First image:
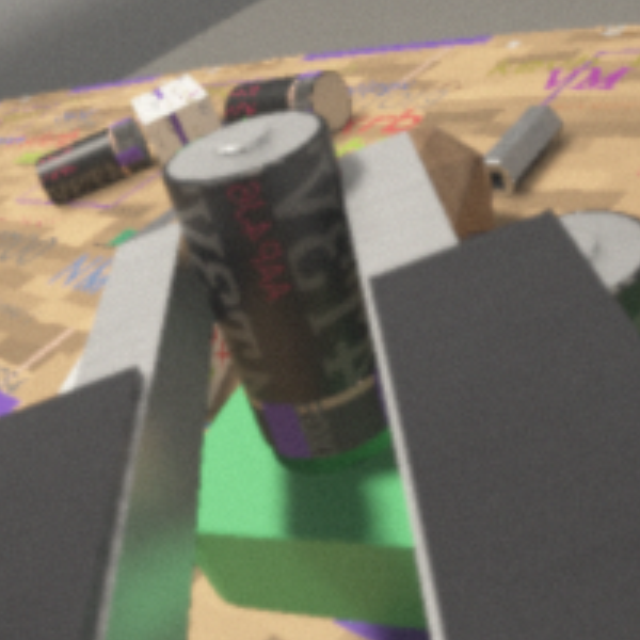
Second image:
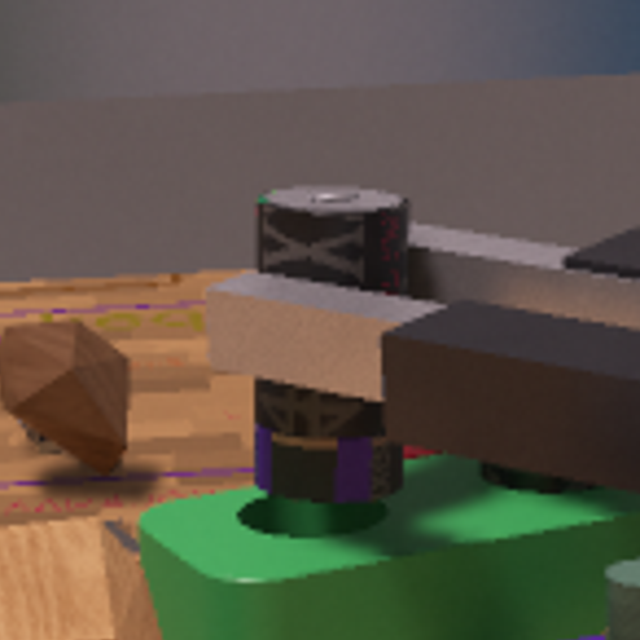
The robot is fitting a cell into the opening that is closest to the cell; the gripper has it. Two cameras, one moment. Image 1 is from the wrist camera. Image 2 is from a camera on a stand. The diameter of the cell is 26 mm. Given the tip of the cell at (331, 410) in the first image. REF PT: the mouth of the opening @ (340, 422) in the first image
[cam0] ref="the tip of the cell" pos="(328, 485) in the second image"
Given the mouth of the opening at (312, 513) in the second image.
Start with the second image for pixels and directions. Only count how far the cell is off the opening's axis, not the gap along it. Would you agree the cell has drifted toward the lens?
Yes
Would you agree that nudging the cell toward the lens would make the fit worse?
Yes
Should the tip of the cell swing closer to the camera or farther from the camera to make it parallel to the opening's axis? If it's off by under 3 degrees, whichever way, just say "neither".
farther
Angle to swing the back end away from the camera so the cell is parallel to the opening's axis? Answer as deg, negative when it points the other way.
-4
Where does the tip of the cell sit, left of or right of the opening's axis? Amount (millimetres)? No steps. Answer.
right, 2.9 mm
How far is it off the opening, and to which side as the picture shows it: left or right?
2.9 mm to the right
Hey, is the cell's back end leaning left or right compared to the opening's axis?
right
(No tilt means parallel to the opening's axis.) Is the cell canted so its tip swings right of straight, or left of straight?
Left
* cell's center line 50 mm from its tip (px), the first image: (242, 144)
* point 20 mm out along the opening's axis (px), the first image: (300, 333)
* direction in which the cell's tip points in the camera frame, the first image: [0.28, 0.85, 0.45]
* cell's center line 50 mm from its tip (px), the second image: (333, 198)
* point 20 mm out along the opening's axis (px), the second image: (308, 403)
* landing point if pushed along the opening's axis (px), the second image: (329, 516)
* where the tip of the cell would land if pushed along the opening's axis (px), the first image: (342, 434)
